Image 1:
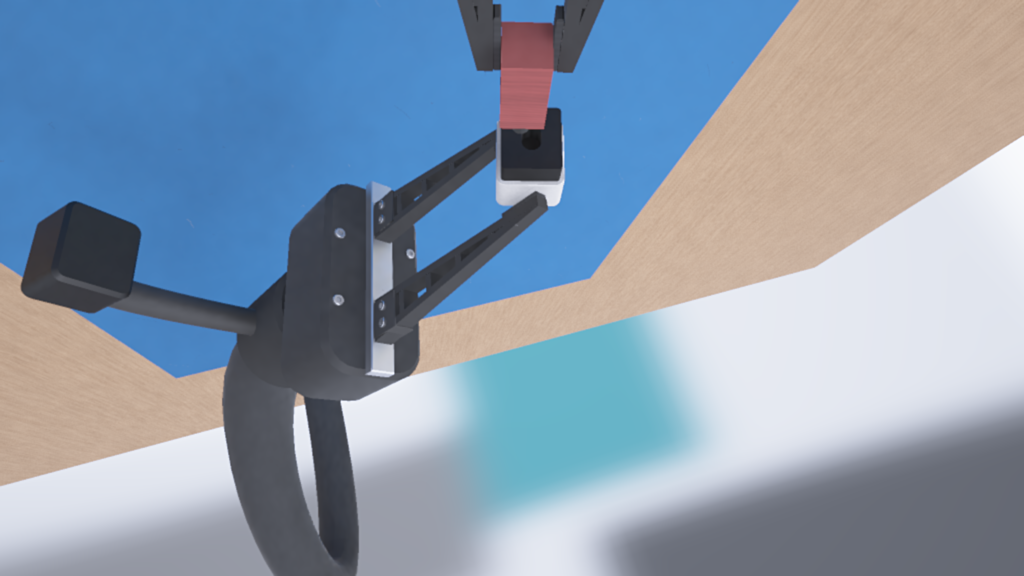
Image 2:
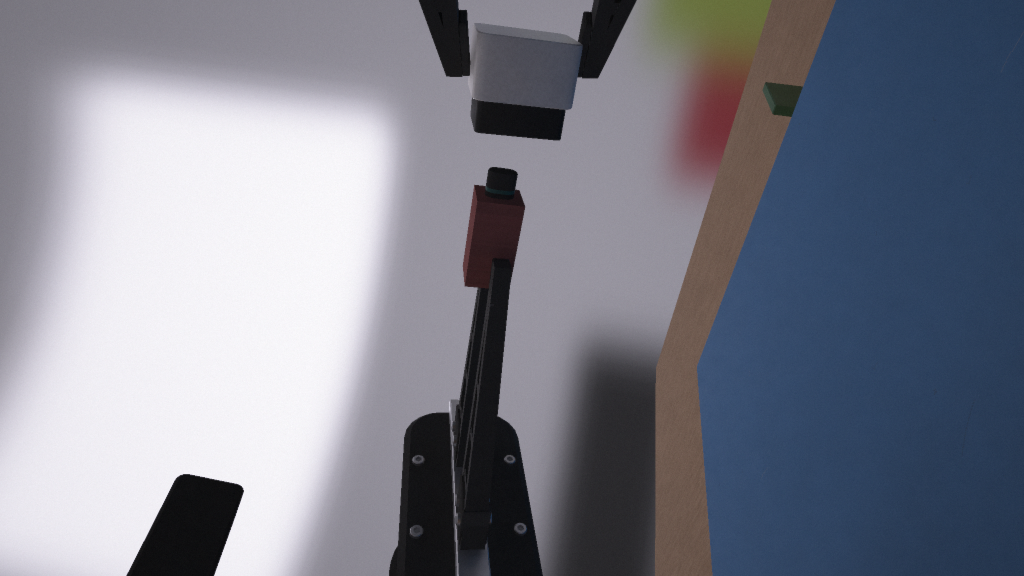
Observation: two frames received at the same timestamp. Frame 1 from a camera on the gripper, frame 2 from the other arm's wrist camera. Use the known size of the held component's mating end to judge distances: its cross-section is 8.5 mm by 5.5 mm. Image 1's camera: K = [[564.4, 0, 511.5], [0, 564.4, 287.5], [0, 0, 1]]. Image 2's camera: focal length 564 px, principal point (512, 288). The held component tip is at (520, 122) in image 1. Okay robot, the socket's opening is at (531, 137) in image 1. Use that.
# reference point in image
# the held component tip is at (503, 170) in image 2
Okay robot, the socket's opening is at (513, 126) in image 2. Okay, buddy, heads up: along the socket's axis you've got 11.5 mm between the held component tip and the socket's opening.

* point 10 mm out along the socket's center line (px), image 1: (533, 119)
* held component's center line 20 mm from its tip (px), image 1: (524, 81)
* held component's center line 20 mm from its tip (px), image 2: (492, 235)
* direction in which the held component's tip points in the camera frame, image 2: [0.17, -0.85, -0.49]
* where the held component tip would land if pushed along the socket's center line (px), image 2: (508, 130)
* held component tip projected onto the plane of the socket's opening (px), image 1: (518, 142)

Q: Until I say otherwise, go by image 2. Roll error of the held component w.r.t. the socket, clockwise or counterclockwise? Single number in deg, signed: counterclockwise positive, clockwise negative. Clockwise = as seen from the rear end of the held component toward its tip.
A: 0.0

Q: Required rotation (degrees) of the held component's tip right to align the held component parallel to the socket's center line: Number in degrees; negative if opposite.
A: -2.3

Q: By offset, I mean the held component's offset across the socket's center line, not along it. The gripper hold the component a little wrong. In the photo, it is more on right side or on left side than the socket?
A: Left side

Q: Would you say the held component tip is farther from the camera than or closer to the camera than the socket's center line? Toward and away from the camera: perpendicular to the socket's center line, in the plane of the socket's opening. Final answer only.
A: closer

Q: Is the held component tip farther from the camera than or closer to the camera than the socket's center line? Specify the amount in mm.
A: 4.4 mm closer

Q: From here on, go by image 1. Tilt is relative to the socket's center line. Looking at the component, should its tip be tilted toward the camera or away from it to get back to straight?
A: toward
